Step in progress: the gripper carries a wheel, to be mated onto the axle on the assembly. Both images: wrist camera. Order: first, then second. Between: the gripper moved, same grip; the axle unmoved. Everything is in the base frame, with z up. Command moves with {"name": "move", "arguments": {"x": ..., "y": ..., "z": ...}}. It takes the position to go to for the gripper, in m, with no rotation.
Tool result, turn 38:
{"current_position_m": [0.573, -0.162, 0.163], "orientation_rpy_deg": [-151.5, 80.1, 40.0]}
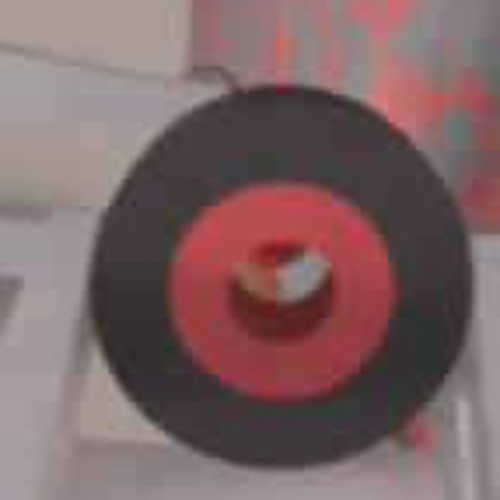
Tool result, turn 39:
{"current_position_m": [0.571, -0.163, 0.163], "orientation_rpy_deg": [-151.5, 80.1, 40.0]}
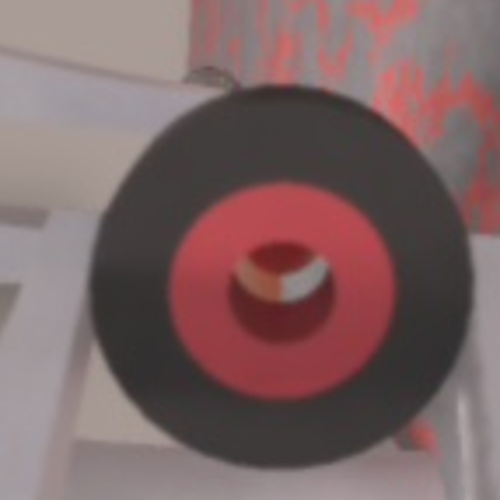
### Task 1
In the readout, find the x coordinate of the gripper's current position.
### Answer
0.571
